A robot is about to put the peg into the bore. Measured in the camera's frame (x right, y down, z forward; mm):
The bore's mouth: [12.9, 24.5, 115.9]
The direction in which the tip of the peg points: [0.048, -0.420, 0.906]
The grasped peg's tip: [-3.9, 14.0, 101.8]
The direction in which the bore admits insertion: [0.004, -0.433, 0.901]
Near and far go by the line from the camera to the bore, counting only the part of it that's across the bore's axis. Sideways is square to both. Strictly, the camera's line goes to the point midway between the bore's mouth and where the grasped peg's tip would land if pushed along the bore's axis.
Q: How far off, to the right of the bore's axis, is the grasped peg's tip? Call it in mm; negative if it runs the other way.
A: -15.8
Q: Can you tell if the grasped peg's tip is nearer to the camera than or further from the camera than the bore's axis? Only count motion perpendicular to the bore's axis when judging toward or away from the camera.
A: Nearer
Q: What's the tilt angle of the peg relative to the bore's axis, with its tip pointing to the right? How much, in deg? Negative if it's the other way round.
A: 2.5
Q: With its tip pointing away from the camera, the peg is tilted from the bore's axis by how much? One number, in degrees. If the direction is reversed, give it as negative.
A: 1.0
